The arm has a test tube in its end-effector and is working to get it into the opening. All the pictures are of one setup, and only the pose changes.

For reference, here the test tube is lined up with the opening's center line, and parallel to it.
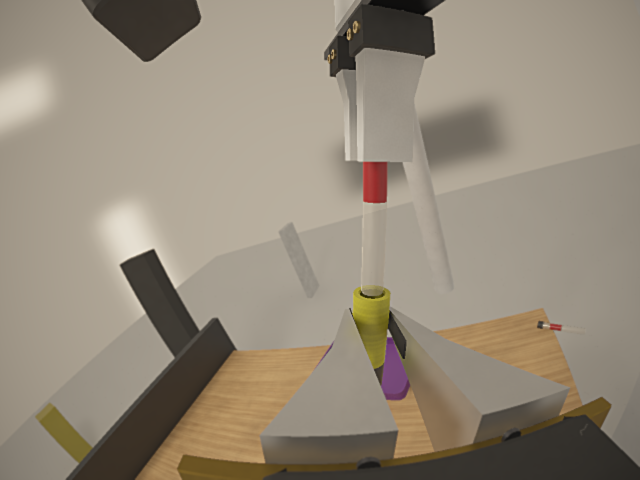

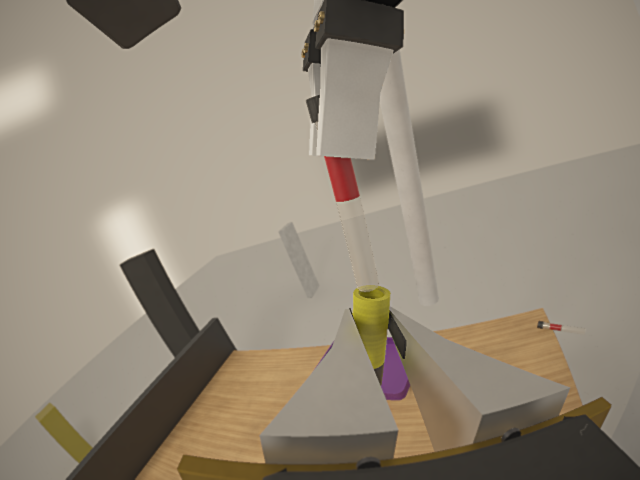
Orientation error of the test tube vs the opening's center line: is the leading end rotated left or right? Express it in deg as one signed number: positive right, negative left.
+13

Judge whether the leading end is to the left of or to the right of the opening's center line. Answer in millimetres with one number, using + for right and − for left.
-1.9
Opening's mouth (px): (372, 292)
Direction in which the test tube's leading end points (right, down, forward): [0.25, 0.92, 0.31]

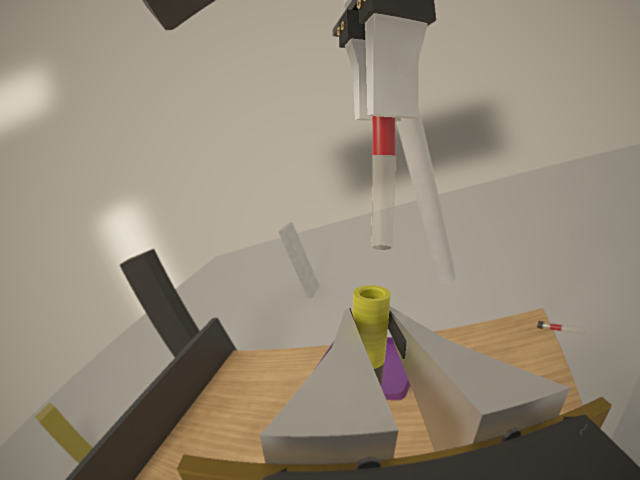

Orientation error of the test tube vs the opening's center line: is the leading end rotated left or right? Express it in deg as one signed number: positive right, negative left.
0

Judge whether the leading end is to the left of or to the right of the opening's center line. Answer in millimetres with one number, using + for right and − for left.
+3.8
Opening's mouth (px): (372, 292)
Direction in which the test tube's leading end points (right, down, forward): [0.00, 0.98, 0.21]

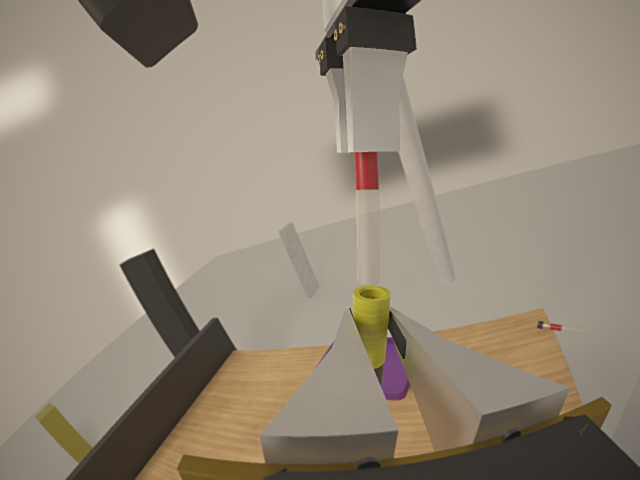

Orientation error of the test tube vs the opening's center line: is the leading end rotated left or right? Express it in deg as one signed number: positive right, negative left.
+2

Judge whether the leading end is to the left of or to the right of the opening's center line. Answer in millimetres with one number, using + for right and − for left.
-1.7
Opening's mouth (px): (372, 292)
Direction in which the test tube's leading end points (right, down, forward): [0.03, 0.99, 0.12]

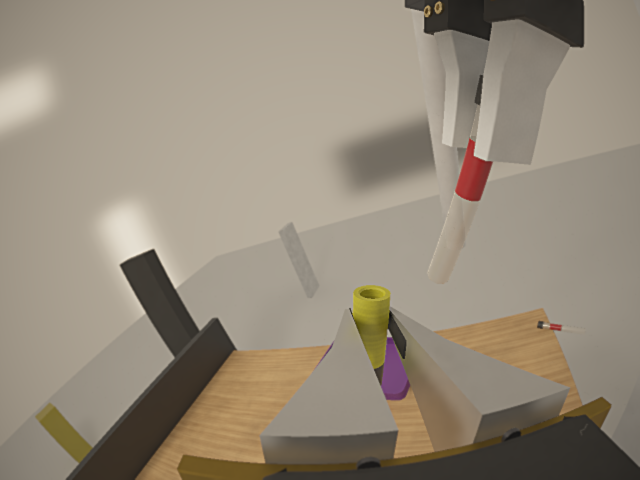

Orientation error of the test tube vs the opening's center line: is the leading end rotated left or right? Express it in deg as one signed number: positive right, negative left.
-10

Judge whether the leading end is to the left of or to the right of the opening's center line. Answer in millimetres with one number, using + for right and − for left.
+30.8
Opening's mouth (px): (372, 292)
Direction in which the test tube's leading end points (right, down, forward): [-0.05, 0.79, 0.62]

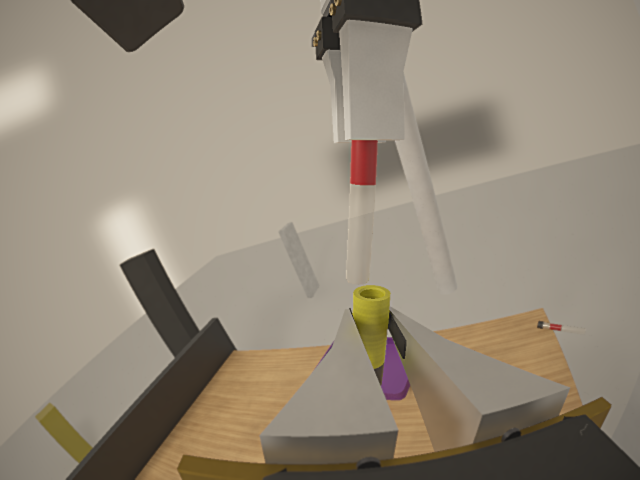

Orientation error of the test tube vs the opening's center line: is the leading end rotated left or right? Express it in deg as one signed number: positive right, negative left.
-2

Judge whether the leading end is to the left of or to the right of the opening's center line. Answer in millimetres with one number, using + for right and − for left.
-7.1
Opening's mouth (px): (372, 292)
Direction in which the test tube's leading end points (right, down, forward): [-0.02, 0.95, 0.30]
